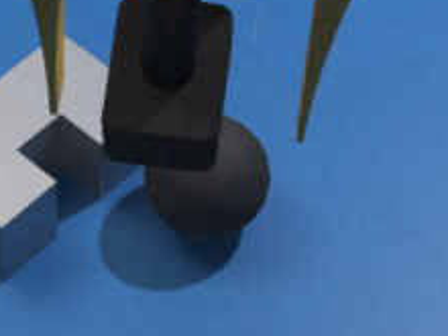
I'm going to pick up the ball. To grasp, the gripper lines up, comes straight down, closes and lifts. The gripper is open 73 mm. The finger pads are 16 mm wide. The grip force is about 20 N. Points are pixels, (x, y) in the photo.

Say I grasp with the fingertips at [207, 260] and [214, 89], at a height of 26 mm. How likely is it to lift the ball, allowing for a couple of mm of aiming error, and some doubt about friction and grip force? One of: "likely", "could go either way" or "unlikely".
likely
